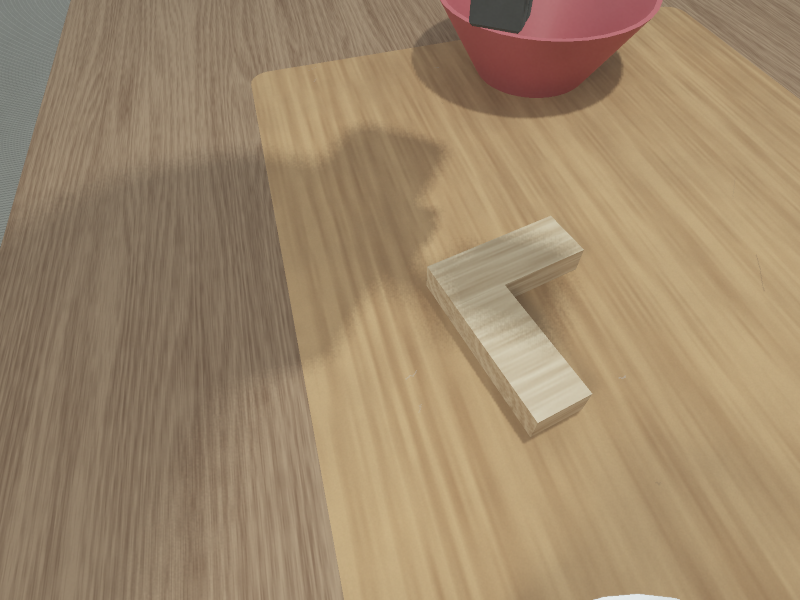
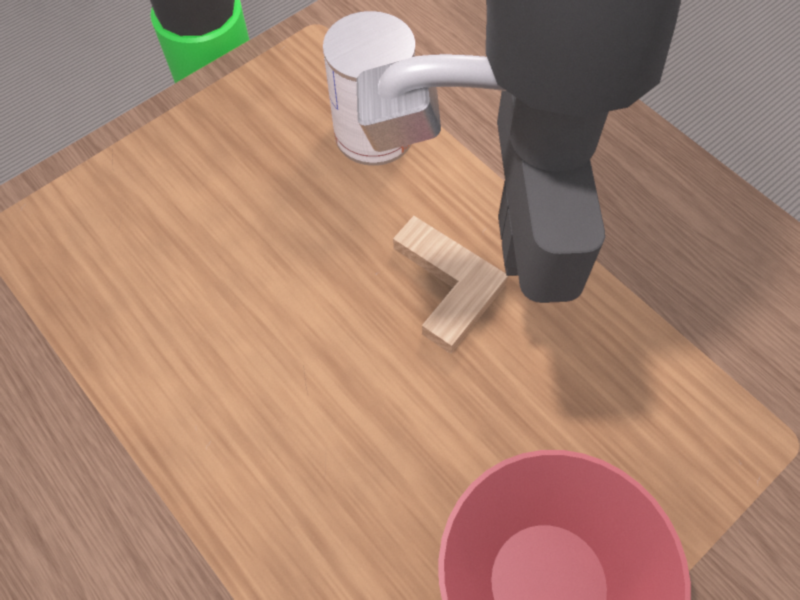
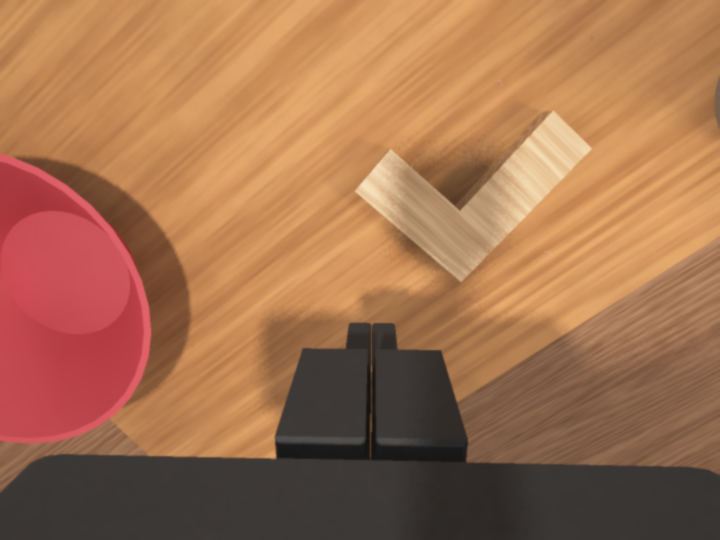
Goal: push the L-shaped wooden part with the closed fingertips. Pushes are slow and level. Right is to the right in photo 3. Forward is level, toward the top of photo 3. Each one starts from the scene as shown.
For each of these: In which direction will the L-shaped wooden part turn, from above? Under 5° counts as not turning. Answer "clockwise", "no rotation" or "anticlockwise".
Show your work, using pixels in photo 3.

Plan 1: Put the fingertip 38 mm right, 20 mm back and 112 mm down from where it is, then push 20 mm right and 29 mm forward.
Center of mass: [468, 198]
Path: [436, 293] to [473, 246]
Looking along the push, its line passes 20 mm right of the center of mass.
Pushing on the right turns it counterclockwise.
Answer: anticlockwise

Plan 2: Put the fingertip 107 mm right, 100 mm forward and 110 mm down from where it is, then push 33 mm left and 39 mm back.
Center of mass: [468, 198]
Path: [584, 74] to [511, 153]
The line of the push goes through the center of mass.
That leaves almost no lever to turn it.
Answer: no rotation

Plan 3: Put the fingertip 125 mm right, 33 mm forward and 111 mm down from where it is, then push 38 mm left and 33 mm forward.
Center of mass: [468, 198]
Path: [599, 206] to [535, 144]
Looking along the push, its line passes 44 mm right of the center of mass.
Pushing on the right turns it counterclockwise.
Answer: anticlockwise

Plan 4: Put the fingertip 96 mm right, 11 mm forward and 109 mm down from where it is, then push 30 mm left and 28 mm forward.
Center of mass: [468, 198]
Path: [543, 244] to [493, 194]
Looking along the push, its line passes 11 mm right of the center of mass.
Pushing on the right turns it counterclockwise.
Answer: anticlockwise

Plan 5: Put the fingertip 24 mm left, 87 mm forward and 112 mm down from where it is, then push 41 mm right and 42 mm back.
Center of mass: [468, 198]
Path: [328, 101] to [403, 182]
Looking along the push, its line passes 20 mm right of the center of mass.
Pushing on the right turns it counterclockwise.
Answer: anticlockwise
